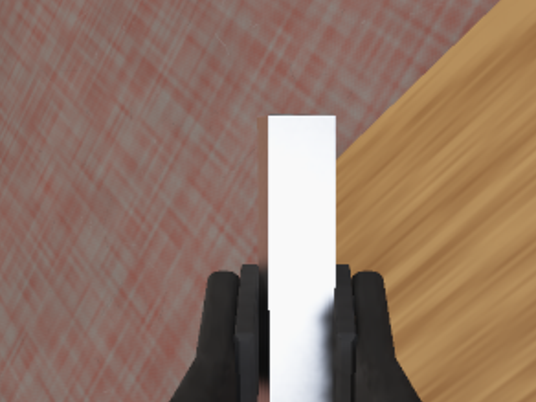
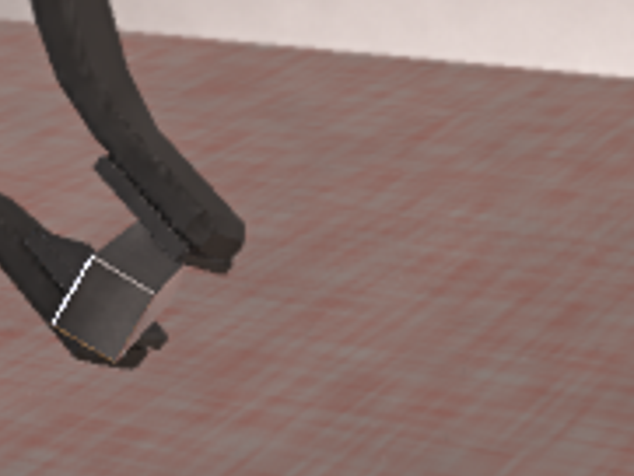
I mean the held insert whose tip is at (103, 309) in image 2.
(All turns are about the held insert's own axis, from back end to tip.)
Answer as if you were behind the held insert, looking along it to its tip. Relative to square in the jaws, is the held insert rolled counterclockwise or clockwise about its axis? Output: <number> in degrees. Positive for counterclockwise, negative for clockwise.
-12
